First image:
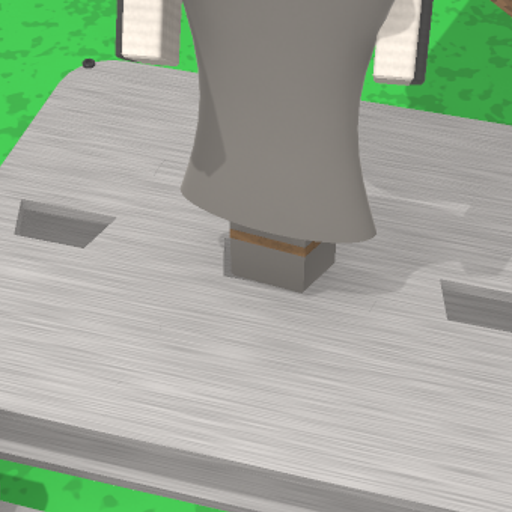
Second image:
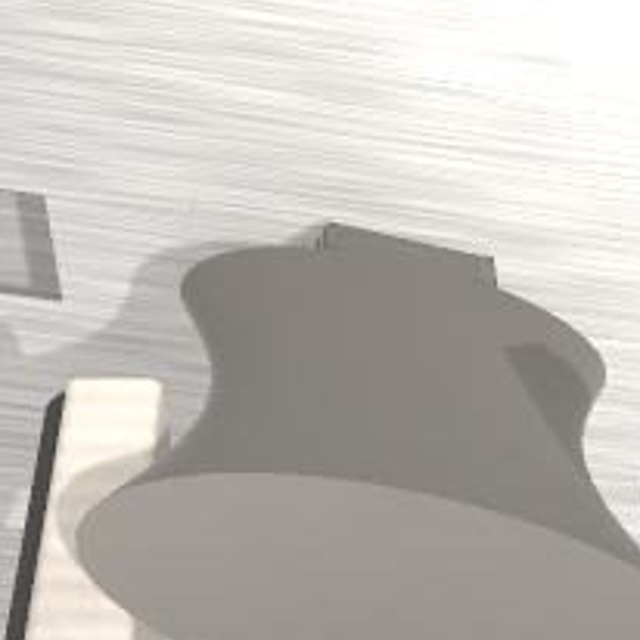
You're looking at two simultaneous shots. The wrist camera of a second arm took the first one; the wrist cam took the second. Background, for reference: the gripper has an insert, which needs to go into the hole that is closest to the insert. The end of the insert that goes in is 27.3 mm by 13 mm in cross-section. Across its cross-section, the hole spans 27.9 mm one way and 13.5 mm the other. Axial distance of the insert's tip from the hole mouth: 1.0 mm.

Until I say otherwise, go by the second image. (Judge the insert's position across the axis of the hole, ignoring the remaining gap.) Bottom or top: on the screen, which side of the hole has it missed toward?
top
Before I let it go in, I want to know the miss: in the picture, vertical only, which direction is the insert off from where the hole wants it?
Up
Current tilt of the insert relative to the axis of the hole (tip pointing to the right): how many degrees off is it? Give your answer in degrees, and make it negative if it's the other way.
1
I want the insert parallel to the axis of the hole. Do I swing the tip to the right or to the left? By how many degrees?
1° left
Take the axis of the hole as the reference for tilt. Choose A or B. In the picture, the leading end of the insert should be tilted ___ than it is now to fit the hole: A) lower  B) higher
A
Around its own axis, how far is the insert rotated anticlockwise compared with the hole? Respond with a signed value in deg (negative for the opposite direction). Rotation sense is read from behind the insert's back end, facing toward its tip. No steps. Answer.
-5
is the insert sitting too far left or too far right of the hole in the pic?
too far left
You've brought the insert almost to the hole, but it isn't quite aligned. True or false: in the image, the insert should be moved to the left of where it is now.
False
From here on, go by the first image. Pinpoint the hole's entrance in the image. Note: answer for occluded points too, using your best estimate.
[267, 265]
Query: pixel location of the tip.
[276, 268]
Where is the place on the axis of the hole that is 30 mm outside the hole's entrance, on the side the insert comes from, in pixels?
[265, 174]
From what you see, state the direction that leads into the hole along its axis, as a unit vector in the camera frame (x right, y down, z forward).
[-0.02, 0.63, 0.77]
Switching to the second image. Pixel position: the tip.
[391, 284]
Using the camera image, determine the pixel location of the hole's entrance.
[409, 297]
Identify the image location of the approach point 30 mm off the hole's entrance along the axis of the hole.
[420, 367]
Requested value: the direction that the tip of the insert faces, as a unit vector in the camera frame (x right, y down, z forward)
[0.01, -0.10, 1.00]
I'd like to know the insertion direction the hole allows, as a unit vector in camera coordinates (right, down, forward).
[0.00, -0.05, 1.00]
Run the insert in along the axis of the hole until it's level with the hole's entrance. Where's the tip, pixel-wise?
[390, 282]
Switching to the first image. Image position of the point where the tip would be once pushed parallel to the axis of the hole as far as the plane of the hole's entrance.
[276, 271]
